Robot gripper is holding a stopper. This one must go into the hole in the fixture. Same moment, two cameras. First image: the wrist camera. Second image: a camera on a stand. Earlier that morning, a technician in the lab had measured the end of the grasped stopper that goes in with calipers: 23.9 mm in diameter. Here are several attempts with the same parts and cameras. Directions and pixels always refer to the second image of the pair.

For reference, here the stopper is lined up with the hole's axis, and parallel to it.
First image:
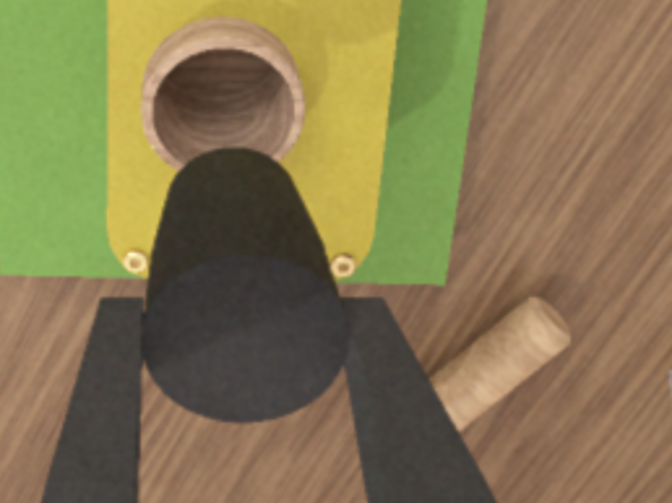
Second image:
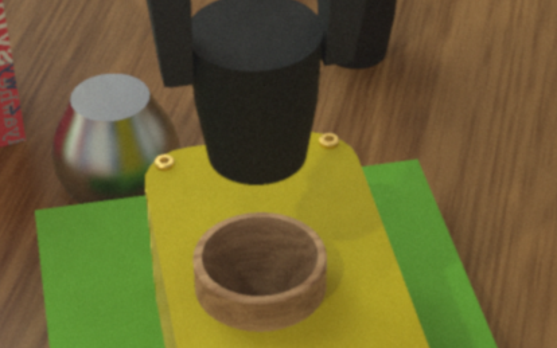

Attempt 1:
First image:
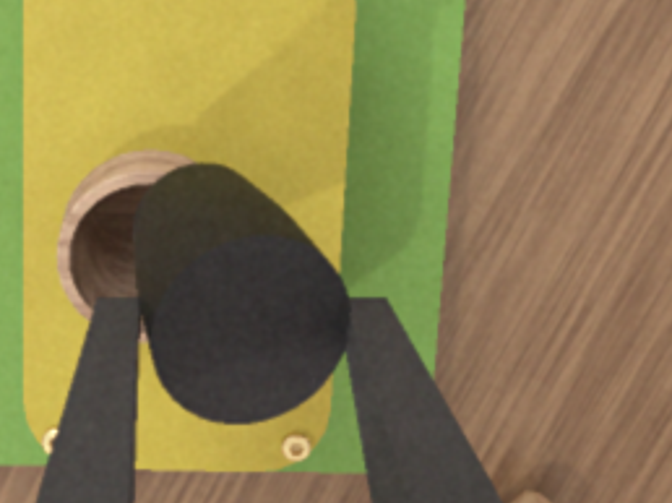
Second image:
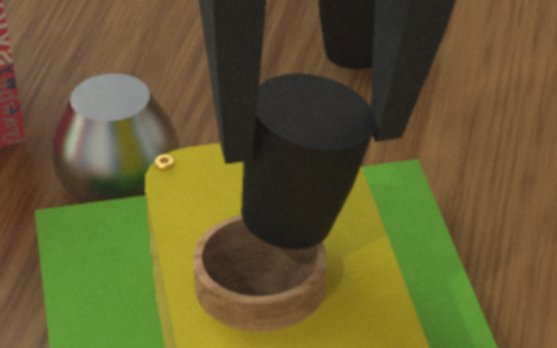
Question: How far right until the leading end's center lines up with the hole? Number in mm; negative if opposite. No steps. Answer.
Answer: -6

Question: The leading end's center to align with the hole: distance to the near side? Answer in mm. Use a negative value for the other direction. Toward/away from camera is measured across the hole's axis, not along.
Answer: 8

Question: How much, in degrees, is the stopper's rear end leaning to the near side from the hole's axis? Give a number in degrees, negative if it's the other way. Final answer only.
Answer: -1.3

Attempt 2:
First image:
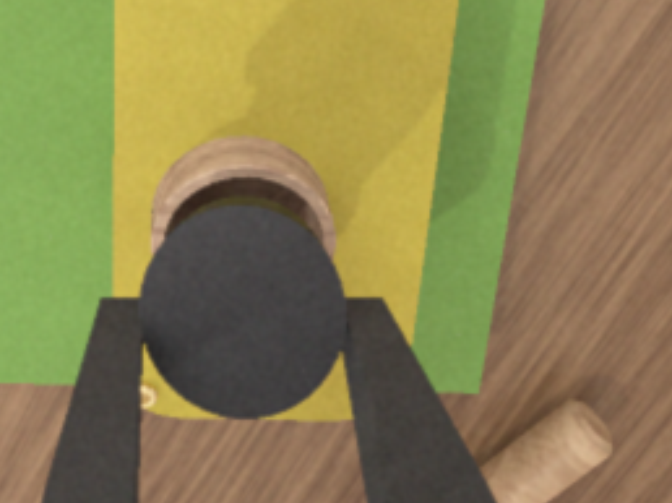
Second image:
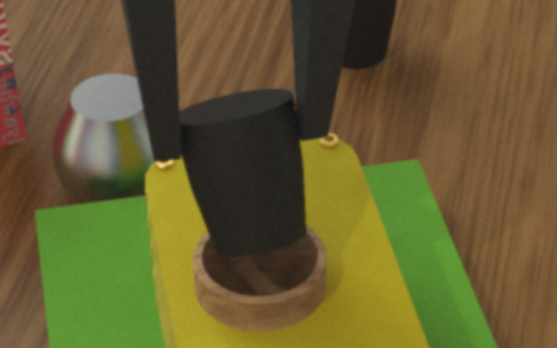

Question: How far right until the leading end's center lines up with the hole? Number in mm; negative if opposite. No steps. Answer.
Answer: 0

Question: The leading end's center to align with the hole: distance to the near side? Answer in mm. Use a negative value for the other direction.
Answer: 0

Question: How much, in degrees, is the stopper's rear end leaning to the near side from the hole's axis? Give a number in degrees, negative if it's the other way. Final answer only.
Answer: -24.8
